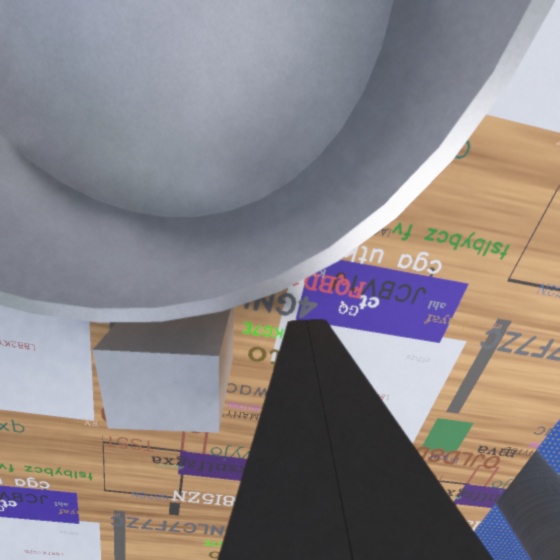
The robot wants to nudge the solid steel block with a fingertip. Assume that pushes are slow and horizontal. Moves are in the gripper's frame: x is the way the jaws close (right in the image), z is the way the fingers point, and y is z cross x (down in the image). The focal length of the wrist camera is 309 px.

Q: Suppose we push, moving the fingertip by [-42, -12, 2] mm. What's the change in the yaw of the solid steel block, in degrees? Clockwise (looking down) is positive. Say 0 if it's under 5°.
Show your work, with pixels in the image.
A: The push goes from [306, 326] to [190, 302].
In the image, it goes mostly left.
The center of mass is at [178, 353]. Projected to the push's height, it's at [184, 341].
The push's line passes above the center of mass.
Pushing left, above the center of mass, turns it counterclockwise.
Answer: -25

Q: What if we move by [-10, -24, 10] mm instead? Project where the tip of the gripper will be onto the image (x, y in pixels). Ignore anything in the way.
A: [278, 258]

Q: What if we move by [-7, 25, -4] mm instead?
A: [289, 380]

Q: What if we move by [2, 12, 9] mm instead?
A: [308, 334]

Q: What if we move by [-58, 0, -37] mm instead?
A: [111, 421]
